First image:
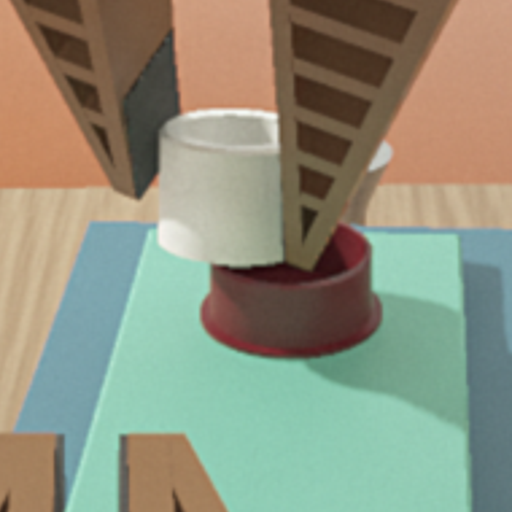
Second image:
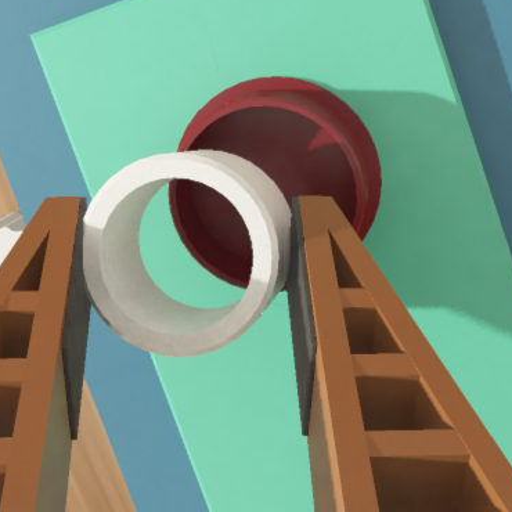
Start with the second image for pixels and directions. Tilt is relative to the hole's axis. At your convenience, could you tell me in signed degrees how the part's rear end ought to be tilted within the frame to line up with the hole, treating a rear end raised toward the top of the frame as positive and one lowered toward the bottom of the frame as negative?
-8°

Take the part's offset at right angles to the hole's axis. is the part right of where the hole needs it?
no

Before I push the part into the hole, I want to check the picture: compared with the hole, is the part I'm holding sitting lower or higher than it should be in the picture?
lower
